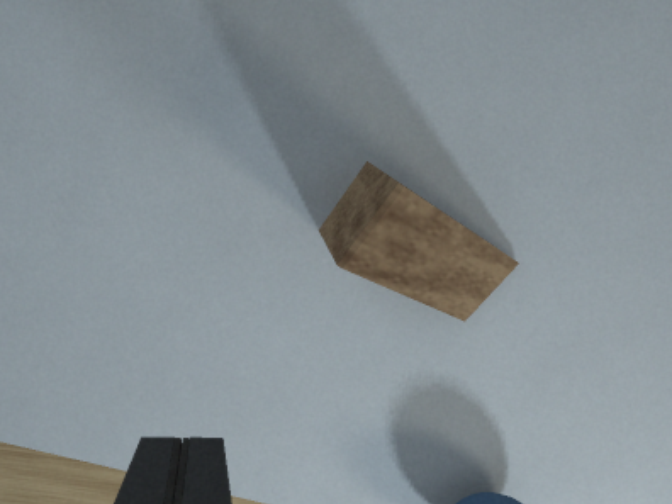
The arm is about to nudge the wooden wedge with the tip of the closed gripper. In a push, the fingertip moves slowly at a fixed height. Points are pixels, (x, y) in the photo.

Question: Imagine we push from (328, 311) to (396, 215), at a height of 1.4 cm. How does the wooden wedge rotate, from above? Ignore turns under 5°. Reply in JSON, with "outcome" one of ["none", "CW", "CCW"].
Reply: {"outcome": "CW"}
